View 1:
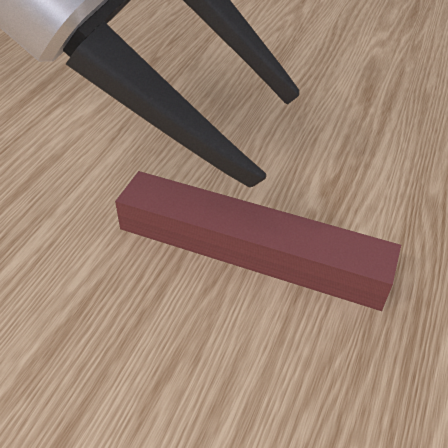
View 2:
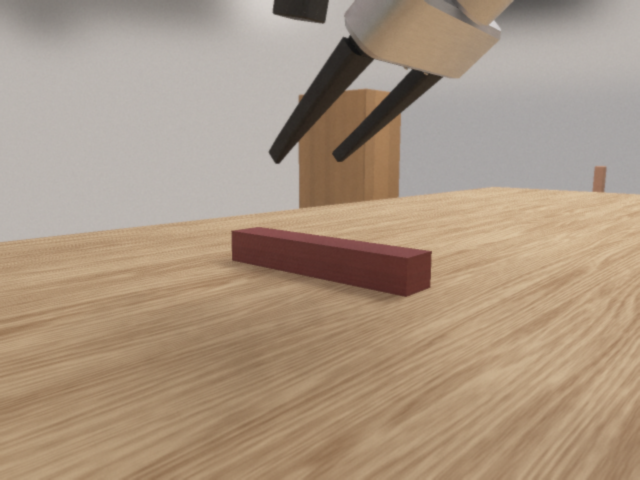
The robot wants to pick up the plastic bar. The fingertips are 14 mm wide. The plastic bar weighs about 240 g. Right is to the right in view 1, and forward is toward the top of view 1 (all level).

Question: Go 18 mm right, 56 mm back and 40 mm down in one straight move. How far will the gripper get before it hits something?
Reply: All the way
